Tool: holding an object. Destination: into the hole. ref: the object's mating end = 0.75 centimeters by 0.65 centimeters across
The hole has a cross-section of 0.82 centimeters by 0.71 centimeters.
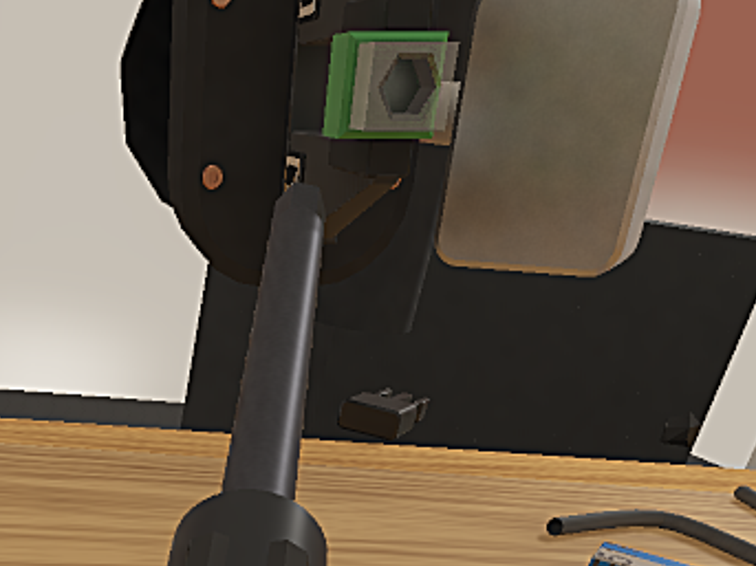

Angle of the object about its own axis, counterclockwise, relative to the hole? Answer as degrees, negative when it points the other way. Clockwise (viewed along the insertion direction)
-9
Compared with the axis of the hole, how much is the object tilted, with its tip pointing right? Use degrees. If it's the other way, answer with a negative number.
12
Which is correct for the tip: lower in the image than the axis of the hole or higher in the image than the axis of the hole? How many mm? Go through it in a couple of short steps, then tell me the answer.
Tip at (300, 206), hole at (410, 87)
Gap along the axis ≈ 12.6 mm
Pushed straight in, it lands at (286, 198)
Its miss has a component of 111.7 px down in the image
Scale that way ≈ 7.63 px/mm
Offset = 111.7 / 7.63 = 14.6 mm
=> 14.6 mm lower
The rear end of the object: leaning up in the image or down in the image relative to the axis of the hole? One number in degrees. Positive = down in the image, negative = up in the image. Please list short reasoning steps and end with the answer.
Tip at (300, 206)
50 mm back along its center line: (274, 381)
If it were straight, that would be at (387, 255)
The difference has a component of 131.4 px down in the image
At about 9.71 px/mm, that's 131.4 / 9.71 = 13.5 mm
Its rear end leans asin(13.5 / 50) = 16° that way, so its tip points up in the image
=> 16
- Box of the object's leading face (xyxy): [280, 184, 321, 227]
